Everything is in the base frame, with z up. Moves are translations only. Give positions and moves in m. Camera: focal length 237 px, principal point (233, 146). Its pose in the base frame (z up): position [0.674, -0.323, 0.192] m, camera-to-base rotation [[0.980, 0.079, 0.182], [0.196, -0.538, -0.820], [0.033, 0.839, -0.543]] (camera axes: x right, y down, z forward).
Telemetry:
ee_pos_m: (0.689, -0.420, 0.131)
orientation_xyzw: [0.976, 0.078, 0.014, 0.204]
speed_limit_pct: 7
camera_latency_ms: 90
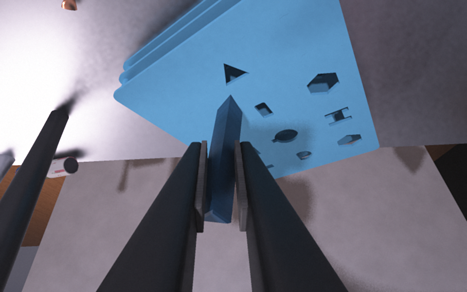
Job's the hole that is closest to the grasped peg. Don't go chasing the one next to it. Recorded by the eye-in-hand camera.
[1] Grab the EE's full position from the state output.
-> (0.689, -0.420, 0.131)
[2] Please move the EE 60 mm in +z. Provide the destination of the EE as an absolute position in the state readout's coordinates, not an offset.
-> (0.689, -0.420, 0.191)
